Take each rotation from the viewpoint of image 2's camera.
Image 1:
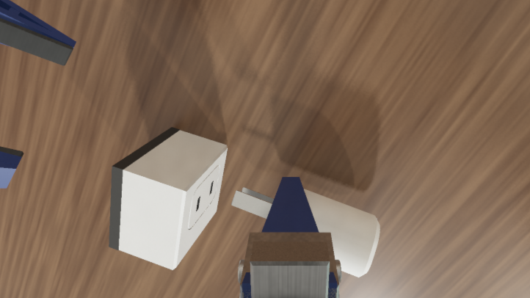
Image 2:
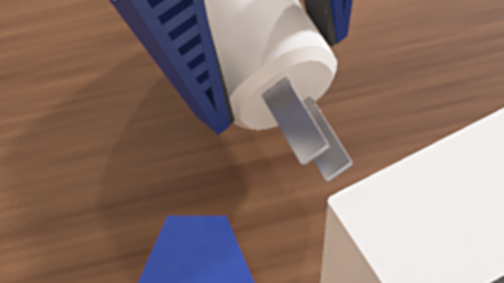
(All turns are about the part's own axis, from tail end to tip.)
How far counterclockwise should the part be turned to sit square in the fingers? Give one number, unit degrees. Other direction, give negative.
-27
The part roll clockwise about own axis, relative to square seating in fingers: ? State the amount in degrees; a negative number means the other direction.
-27
